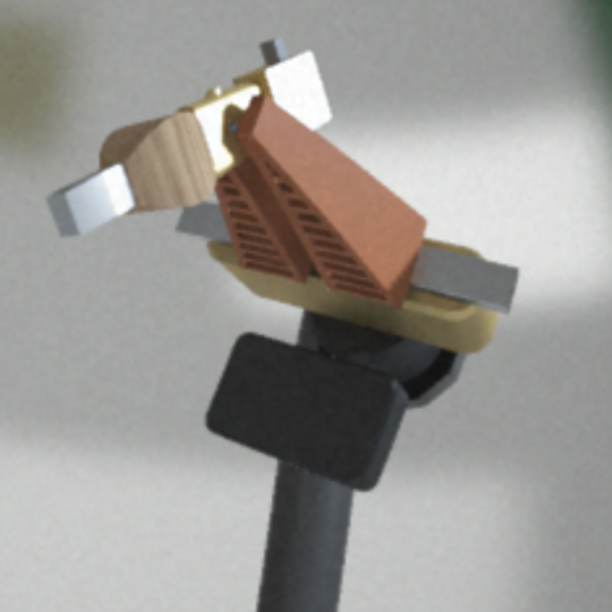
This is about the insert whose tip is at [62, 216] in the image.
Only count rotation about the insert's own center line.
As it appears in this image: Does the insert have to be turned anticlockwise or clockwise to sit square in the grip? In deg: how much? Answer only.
15° clockwise
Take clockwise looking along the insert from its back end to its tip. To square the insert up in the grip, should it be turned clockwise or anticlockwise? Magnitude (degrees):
15° anticlockwise
